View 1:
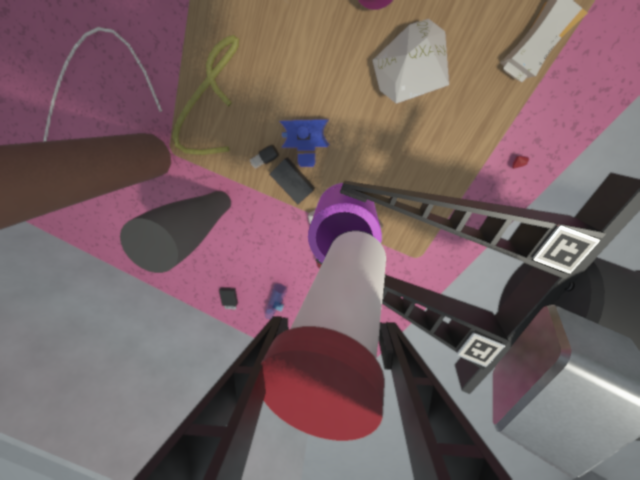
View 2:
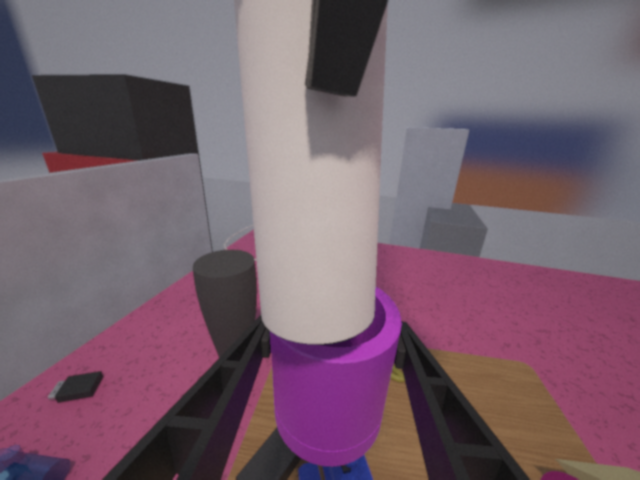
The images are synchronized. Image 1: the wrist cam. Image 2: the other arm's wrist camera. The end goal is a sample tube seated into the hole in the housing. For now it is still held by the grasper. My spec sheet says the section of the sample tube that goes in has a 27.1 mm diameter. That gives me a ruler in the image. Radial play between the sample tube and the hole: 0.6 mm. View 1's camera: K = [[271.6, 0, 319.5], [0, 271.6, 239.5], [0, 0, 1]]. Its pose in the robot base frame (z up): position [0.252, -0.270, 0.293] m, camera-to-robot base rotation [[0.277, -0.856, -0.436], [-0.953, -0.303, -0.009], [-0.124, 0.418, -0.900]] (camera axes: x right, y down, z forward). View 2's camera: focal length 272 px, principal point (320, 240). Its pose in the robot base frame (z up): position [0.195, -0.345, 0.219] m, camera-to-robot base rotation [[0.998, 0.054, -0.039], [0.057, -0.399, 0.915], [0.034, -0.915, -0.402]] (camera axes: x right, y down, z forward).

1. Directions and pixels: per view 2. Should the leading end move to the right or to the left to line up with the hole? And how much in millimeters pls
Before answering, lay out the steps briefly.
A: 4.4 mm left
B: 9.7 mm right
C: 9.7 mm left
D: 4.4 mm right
Leading end at (318, 311), hole at (334, 308)
Gap along the axis ≈ 5.4 mm
Pushed straight in, it lands at (317, 328)
Its miss has a component of 16.3 px to the left
Scale that way ≈ 3.74 px/mm
Offset = 16.3 / 3.74 = 4.4 mm
Answer: D
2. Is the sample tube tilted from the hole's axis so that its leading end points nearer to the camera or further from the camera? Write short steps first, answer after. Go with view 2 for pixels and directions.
If it were straight, the sample tube would be seen about 50° from end-on
It's seen about 59° from end-on
Its rear end leans 59 - 50 = 9° further from the camera, so its leading end points nearer to the camera
Answer: Nearer
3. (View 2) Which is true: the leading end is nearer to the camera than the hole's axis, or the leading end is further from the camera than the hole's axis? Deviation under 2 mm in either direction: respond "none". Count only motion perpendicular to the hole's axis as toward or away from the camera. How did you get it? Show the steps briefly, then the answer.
View 2: leading end at (318, 311), hole at (334, 308)
View 1: leading end at (357, 256), hole at (344, 238)
Let g be the gap along the axis, d the offset away from view 2's camera, and s the offset to the right in view 2
s ≈ -4.4 mm
In view 2 it looks -1.1 mm out along the axis: 0.78 g + 0.63 d + 0.02 s = -1.1
In view 1 it looks 6.8 mm across the axis (right is positive): -0.96 d + 0.27 s = 6.8
Solving: g = 5.4 mm, d = -8.3 mm
Answer: Nearer
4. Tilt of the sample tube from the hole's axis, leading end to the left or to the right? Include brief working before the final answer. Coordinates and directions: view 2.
Leading end at (318, 311)
30 mm back along its center line: (315, 187)
If it were straight, that would be at (322, 191)
The difference has a component of 8.6 px to the left
At about 4.83 px/mm, that's 8.6 / 4.83 = 1.8 mm
Its rear end leans asin(1.8 / 30) = 3° that way, so its leading end points to the right
Answer: Right
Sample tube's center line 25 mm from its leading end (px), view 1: (348, 285)
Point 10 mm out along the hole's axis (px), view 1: (343, 248)
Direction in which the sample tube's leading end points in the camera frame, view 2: [0.02, 0.96, 0.28]
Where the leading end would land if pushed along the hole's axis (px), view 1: (357, 251)
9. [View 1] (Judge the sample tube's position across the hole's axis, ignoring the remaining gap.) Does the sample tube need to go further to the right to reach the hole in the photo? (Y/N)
N
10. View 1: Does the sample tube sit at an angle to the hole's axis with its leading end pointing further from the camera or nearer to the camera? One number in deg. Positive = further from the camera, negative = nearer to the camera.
-1
